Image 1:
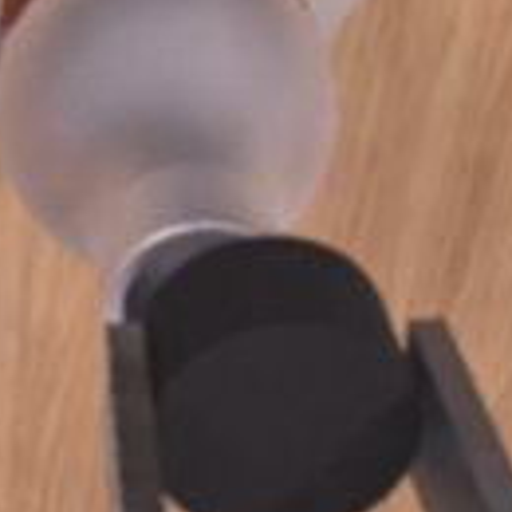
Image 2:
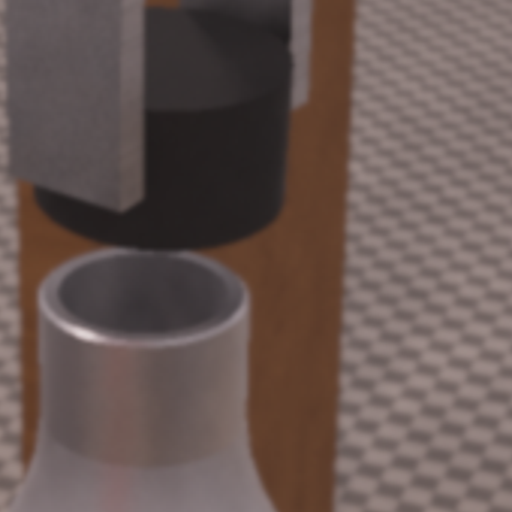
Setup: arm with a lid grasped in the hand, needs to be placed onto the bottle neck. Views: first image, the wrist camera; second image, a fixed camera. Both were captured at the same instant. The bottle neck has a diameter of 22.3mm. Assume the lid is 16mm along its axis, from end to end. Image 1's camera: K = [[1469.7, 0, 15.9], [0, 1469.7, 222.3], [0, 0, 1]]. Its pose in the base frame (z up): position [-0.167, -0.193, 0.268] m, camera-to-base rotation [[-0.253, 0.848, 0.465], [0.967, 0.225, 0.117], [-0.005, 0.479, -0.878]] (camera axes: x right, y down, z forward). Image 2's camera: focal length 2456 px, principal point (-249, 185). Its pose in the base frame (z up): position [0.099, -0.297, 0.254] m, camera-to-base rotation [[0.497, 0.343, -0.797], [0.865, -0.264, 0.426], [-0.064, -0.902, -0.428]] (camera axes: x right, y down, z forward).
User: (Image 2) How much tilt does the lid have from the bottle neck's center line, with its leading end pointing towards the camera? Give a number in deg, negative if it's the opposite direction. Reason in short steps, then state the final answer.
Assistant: Leading end at (157, 194)
10 mm back along its center line: (161, 109)
If it were straight, that would be at (158, 109)
The difference has a component of 0.7 px nearer to the camera
At about 3.85 px/mm, that's 0.7 / 3.85 = 0.2 mm
Its rear end leans asin(0.2 / 10) = 1° that way, so its leading end points further from the camera
=> -1
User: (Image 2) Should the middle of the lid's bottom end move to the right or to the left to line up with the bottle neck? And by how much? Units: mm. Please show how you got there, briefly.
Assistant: Leading end at (157, 194), bottle neck at (143, 292)
Gap along the axis ≈ 9.0 mm
Pushed straight on, it lands at (156, 269)
Its miss has a component of 13.7 px to the right
Scale that way ≈ 9.35 px/mm
Offset = 13.7 / 9.35 = 1.5 mm
=> left, 1.5 mm
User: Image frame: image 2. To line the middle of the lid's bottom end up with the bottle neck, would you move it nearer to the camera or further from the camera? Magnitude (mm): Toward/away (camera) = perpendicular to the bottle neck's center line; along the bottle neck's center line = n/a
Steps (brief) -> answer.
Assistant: Image 2: leading end at (157, 194), bottle neck at (143, 292)
Image 1: leading end at (260, 340), bottle neck at (202, 311)
Let g be the gap along the axis, d the offset away from image 2's camera, and s the offset to the right in image 2
s ≈ 1.5 mm
In image 2 it looks 10.5 mm out along the axis: 0.88 g + 0.47 d = 10.5
In image 1 it looks 5.5 mm across the axis (right is positive): 0.91 d + 0.41 s = 5.5
Solving: g = 9.1 mm, d = 5.4 mm
=> nearer, 5.4 mm
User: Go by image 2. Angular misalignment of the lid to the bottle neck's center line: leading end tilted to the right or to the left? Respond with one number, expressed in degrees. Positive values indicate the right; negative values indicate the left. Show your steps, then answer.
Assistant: Leading end at (157, 194)
10 mm back along its center line: (161, 109)
If it were straight, that would be at (158, 109)
The difference has a component of 3.2 px to the right
At about 9.57 px/mm, that's 3.2 / 9.57 = 0.3 mm
Its rear end leans asin(0.3 / 10) = 2° that way, so its leading end points to the left
=> -2
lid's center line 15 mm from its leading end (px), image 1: (282, 429)
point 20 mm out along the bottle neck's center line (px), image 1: (223, 417)
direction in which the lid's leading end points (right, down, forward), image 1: [0.00, -0.51, 0.86]
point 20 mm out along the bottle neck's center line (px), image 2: (144, 121)
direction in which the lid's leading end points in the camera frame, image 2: [0.03, 0.89, 0.45]
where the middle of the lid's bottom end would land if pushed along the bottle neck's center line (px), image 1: (249, 296)
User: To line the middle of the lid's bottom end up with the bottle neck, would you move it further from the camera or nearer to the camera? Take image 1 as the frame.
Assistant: further
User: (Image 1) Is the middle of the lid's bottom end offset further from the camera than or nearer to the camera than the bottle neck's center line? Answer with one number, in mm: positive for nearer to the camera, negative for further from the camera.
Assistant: +0.7
